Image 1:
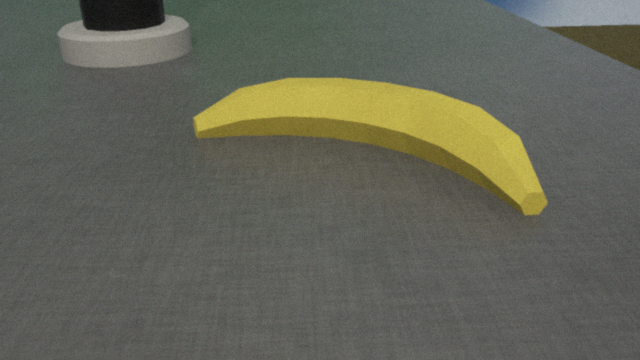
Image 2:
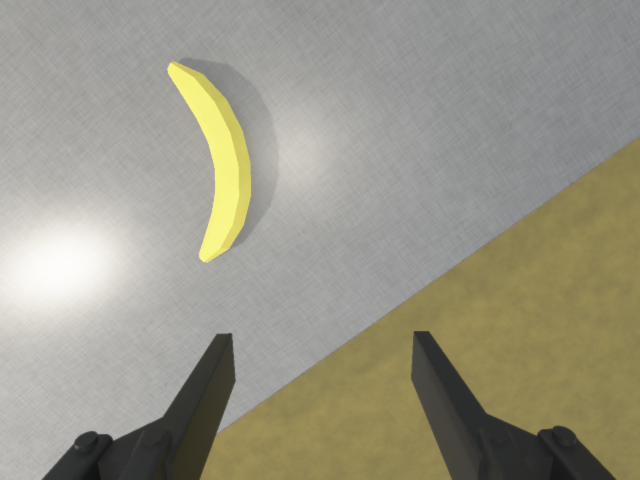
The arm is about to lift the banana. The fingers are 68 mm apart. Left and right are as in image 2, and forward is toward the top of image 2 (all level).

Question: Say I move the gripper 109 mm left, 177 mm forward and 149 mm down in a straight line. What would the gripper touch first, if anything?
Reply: Nothing
